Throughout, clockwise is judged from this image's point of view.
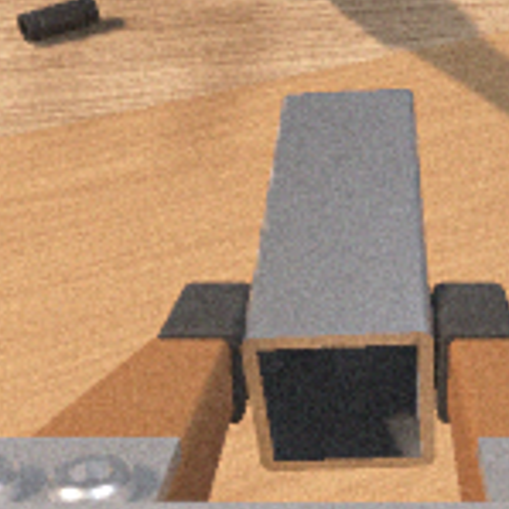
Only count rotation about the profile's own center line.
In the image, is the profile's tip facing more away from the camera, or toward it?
Away

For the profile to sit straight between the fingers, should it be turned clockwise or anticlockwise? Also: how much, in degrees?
Clockwise, 3°
